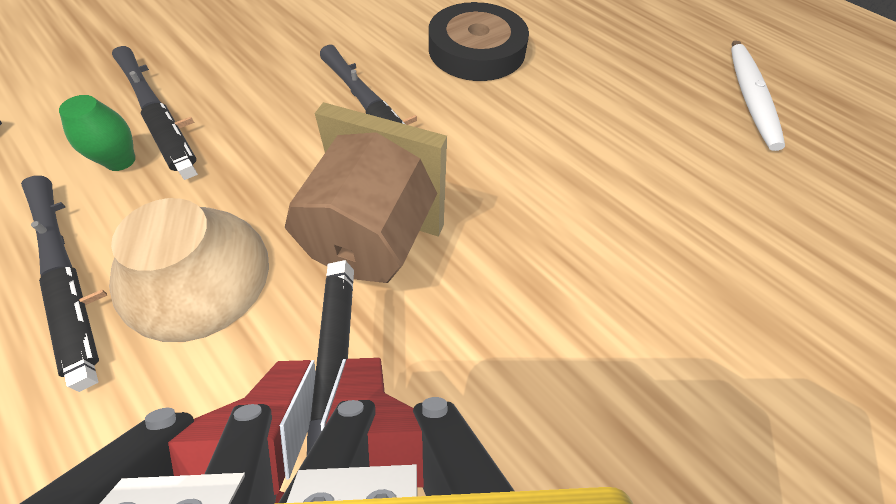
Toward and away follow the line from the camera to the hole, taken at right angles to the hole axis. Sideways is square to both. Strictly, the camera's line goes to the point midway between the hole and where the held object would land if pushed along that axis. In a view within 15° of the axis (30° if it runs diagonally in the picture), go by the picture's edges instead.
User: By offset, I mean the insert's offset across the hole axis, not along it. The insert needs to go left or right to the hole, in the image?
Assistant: Left
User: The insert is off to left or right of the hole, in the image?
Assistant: Right
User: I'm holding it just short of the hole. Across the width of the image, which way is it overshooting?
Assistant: To the right.
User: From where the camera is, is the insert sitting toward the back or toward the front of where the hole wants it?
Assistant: front
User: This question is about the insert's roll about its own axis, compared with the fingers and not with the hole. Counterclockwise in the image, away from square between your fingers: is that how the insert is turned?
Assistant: Yes
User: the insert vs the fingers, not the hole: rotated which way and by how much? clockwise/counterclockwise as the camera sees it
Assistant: counterclockwise, 18.0°
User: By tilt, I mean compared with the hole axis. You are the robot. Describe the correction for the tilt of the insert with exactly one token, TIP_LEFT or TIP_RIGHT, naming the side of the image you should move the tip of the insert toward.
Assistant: TIP_RIGHT
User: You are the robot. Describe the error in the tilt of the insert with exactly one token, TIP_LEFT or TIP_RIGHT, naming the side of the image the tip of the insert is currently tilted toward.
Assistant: TIP_LEFT
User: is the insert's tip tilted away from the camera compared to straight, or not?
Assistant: yes
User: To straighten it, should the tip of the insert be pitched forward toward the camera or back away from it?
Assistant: The tip should be pitched forward toward the camera.
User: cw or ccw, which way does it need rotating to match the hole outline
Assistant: cw
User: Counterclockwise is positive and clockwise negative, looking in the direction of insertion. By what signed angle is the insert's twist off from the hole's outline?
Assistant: +18.0°
